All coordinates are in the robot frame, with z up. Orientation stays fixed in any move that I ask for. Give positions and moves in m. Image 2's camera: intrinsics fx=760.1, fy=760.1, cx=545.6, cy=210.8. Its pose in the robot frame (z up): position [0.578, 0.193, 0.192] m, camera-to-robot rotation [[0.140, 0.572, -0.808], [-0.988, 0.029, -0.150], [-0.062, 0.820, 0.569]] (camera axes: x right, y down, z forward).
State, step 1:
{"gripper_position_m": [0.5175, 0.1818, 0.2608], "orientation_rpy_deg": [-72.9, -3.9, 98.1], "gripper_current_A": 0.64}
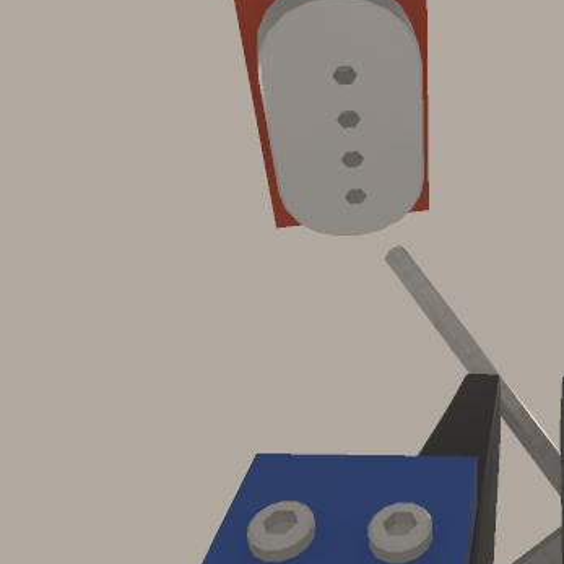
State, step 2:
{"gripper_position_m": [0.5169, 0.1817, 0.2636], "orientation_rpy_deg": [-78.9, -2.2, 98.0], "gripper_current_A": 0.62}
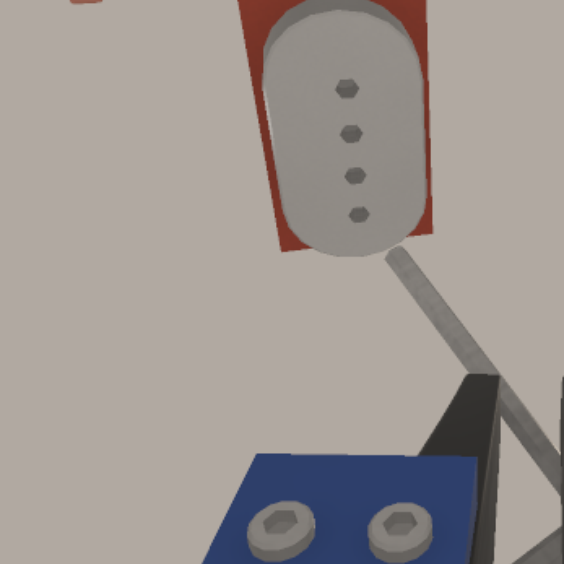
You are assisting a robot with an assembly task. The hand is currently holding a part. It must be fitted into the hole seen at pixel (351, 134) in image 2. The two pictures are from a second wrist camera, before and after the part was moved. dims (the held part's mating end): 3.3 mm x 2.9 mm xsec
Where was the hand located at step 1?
[0.5175, 0.1818, 0.2608]
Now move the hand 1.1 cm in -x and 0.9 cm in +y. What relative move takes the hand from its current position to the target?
[-0.0110, 0.0090, 0.0000]
